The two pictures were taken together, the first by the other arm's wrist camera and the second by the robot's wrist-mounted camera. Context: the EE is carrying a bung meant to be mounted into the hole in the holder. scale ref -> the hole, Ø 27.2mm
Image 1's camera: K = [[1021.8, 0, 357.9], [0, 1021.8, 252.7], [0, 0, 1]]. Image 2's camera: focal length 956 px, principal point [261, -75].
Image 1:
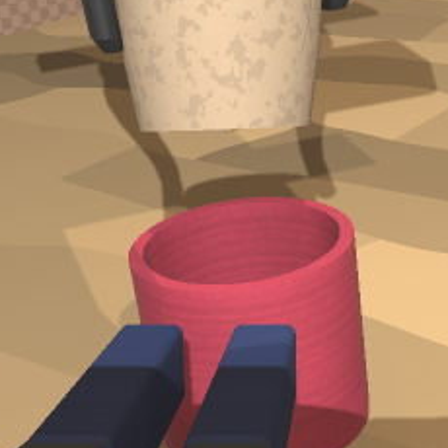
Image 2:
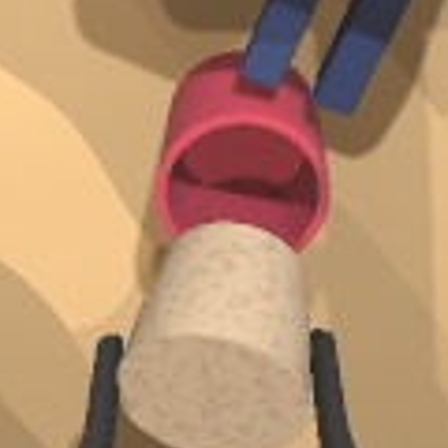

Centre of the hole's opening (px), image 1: [242, 239]
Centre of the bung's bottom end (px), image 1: [225, 128]
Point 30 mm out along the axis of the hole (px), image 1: [211, 22]
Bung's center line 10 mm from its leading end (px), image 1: [222, 54]
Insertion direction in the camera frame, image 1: [0.08, 0.90, 0.42]
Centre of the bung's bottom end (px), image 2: [235, 273]
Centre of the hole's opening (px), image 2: [243, 193]
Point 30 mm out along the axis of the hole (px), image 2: [241, 301]
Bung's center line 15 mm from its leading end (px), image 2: [220, 353]
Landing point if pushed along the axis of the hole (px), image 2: [236, 225]
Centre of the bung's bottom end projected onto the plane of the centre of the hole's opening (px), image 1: [238, 222]
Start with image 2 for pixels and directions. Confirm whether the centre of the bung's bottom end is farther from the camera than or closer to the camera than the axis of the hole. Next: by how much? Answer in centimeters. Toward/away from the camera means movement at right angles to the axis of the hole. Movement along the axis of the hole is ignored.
0.62 cm farther
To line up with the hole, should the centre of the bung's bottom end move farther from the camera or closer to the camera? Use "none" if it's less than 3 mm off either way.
Closer
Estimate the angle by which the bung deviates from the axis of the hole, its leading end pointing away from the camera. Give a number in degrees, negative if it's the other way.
-15.5
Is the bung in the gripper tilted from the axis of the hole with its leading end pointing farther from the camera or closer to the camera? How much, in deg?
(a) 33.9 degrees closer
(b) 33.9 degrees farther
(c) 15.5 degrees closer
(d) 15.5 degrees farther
c
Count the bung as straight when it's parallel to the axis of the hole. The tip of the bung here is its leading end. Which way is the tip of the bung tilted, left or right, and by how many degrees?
Right, 8.0 degrees
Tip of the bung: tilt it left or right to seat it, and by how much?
Left by 8.0°
